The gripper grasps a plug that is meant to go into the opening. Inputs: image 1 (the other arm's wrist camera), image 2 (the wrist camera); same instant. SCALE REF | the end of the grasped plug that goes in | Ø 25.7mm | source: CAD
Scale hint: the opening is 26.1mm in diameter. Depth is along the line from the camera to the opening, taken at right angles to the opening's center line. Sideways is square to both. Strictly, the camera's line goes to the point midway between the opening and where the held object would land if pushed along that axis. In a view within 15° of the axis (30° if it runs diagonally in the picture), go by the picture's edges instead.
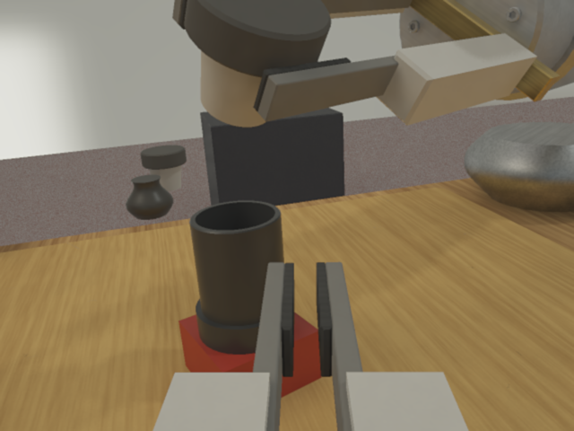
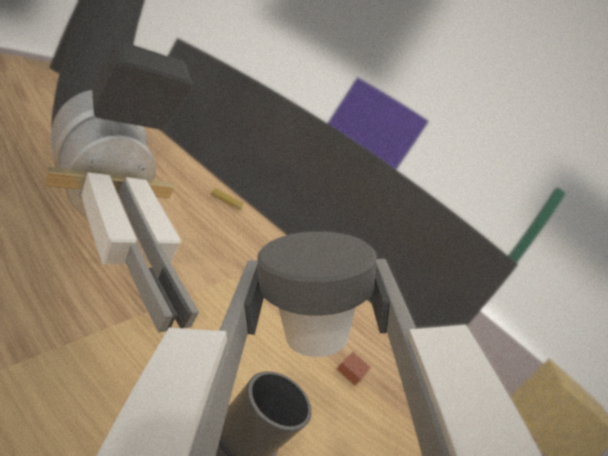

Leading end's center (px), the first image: (236, 103)
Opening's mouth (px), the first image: (235, 215)
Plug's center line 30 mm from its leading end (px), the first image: (261, 5)
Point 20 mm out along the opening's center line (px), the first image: (229, 155)
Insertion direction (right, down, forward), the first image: [0.06, 0.93, 0.35]
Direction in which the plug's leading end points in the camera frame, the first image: [-0.28, 0.65, 0.70]
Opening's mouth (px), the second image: (281, 399)
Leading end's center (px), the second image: (317, 337)
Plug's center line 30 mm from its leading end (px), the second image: (316, 258)
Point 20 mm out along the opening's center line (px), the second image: (307, 371)
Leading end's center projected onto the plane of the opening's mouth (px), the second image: (267, 394)
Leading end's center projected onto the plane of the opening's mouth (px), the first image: (247, 219)
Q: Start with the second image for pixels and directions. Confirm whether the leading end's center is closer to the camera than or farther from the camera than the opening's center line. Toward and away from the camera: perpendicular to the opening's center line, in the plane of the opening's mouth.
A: Closer
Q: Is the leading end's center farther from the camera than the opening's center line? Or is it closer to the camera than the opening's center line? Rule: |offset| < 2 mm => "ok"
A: Closer
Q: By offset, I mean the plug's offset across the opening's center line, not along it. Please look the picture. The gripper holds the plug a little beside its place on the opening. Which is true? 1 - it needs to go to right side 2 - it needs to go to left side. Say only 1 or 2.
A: 1
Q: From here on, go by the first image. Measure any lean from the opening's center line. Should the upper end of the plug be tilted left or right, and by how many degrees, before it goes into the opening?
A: Left, 16 degrees
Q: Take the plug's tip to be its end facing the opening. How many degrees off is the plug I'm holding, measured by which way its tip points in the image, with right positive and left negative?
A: -16°
